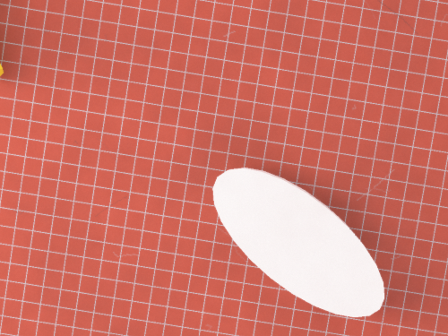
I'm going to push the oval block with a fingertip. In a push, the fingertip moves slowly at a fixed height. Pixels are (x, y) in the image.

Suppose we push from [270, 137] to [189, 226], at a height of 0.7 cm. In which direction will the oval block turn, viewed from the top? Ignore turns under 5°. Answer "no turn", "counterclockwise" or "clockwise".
counterclockwise
